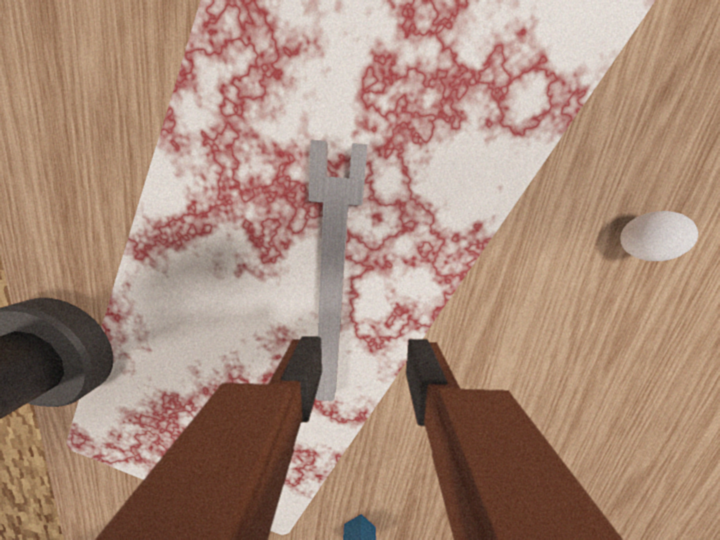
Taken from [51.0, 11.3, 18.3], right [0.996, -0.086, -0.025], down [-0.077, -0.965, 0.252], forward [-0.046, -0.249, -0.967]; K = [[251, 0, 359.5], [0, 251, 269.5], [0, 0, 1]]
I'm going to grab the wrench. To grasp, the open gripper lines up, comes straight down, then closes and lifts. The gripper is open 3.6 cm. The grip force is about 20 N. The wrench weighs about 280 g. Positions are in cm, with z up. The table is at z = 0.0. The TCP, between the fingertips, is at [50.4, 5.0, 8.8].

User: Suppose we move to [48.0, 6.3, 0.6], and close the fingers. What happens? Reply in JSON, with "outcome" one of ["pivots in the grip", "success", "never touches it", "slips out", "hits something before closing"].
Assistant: {"outcome": "success"}

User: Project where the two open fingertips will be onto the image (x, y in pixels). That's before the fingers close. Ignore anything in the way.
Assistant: [307, 277] and [356, 277]
